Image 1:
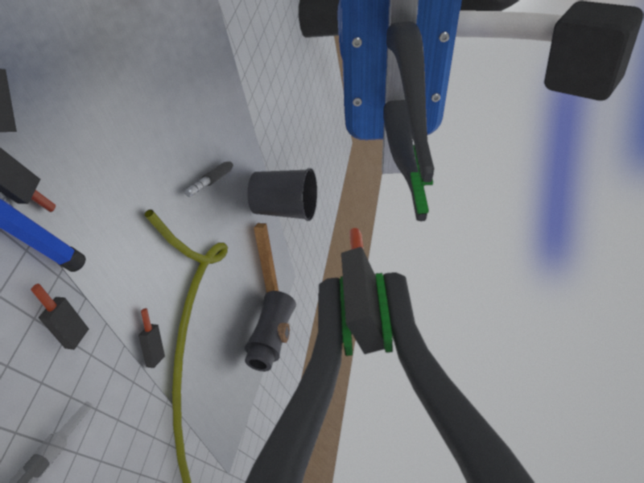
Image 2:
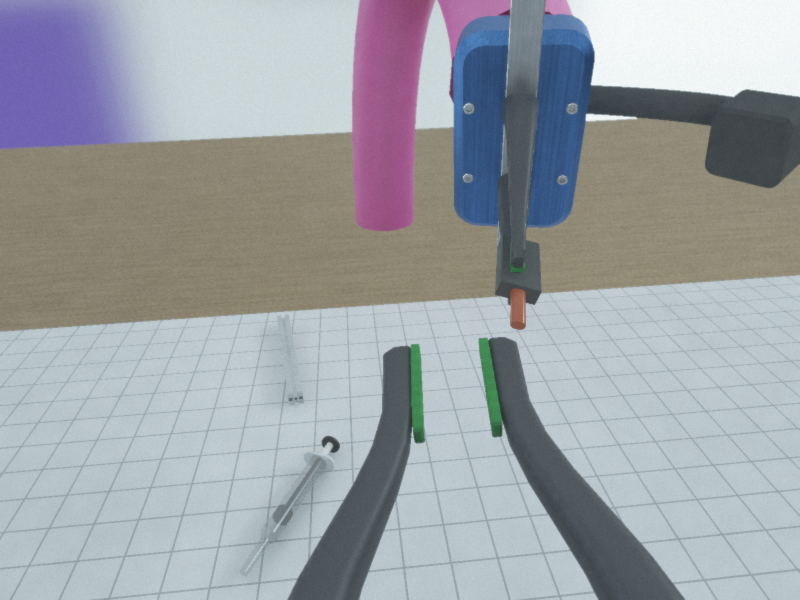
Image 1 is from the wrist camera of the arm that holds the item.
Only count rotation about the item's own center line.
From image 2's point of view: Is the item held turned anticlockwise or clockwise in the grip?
clockwise
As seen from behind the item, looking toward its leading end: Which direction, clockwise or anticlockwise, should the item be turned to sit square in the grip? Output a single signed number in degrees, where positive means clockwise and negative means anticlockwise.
15
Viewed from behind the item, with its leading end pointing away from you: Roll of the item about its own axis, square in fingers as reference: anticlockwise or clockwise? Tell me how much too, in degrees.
15° anticlockwise
